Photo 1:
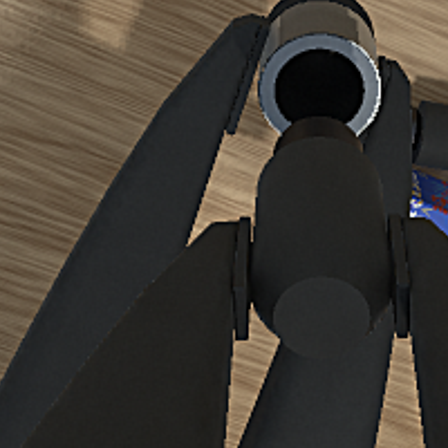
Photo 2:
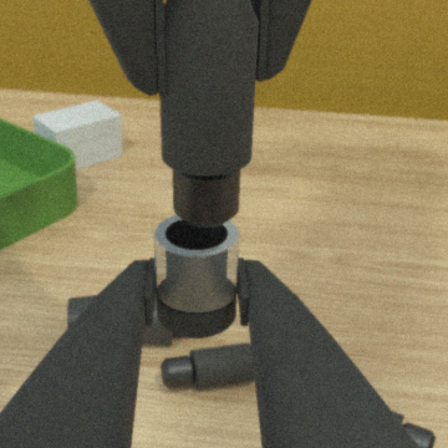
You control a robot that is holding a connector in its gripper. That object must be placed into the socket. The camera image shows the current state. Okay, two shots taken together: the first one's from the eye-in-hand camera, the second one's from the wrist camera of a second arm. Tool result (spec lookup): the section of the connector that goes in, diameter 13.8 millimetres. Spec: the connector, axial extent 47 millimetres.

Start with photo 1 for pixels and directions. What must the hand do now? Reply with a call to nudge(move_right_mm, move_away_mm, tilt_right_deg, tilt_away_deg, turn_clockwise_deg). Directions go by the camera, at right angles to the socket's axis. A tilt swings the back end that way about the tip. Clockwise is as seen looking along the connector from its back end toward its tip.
nudge(0.4, -6.6, 0, 0, 0)

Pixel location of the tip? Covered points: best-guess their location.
x=318, y=152

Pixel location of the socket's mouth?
x=319, y=91

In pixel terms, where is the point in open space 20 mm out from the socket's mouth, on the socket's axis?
x=320, y=145

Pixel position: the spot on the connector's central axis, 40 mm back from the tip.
x=321, y=288

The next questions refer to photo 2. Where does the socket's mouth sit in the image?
x=196, y=233

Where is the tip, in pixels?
x=206, y=215

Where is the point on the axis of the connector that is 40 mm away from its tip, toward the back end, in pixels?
x=207, y=21

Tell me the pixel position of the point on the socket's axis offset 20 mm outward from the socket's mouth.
x=196, y=151

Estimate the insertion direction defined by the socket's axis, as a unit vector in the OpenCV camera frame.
[0.00, 0.82, 0.57]

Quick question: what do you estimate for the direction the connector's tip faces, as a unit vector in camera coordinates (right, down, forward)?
[0.00, 0.82, 0.57]

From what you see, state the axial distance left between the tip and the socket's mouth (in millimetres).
8.3 mm

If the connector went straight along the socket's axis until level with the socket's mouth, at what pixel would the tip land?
x=205, y=248

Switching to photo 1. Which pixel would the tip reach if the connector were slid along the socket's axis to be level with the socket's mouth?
x=317, y=130
